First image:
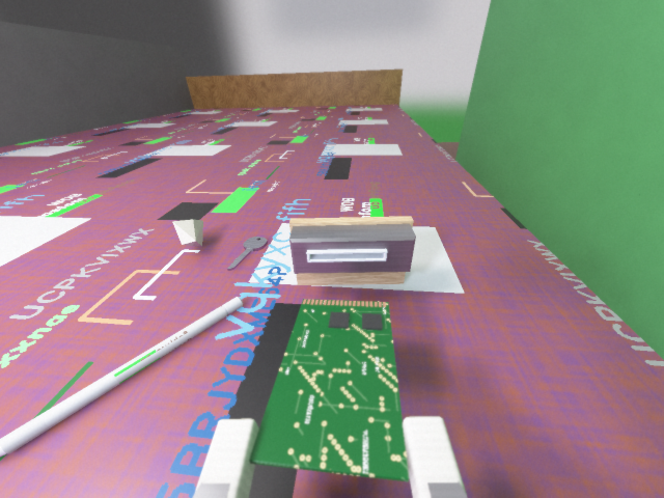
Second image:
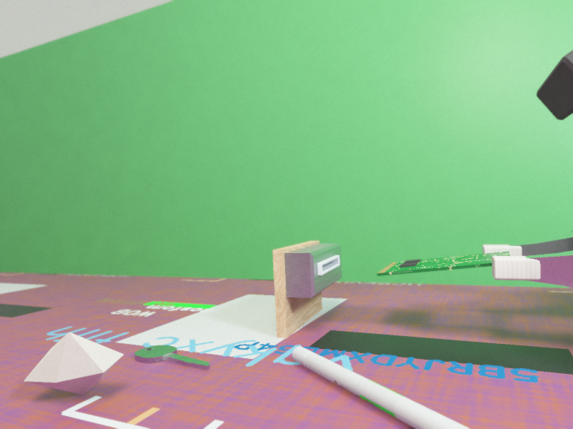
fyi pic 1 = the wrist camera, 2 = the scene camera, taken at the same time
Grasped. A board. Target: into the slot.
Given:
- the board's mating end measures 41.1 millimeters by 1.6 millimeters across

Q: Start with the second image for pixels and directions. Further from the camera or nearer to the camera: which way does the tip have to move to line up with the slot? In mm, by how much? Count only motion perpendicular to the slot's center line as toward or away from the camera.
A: 1.8 mm further

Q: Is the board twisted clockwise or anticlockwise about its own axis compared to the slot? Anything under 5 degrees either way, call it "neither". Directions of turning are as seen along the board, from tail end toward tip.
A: neither

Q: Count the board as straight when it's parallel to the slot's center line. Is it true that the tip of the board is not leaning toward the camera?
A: Yes

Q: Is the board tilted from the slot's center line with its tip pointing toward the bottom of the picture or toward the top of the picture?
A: down

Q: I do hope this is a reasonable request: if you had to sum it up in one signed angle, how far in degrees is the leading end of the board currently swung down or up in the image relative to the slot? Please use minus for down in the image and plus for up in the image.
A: -5°

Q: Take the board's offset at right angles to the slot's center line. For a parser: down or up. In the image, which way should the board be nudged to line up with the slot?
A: up
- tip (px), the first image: (345, 301)
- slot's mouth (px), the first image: (346, 256)
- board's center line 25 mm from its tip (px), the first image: (340, 340)
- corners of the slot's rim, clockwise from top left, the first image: (309, 254), (384, 253), (383, 258), (310, 260)
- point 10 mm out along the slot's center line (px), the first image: (347, 267)
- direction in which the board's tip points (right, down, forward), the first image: [0.11, -0.46, 0.88]
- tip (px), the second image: (385, 268)
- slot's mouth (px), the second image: (331, 264)
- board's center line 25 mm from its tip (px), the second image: (427, 264)
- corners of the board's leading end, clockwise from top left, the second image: (376, 273), (392, 262), (392, 265), (377, 276)
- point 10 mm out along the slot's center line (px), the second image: (346, 264)
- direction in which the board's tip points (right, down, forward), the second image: [-0.89, 0.15, 0.43]
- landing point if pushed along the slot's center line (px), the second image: (330, 268)
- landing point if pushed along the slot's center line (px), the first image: (343, 260)

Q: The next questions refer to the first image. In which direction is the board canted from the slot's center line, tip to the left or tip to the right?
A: right

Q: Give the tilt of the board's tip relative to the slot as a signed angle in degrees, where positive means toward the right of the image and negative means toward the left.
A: +5°
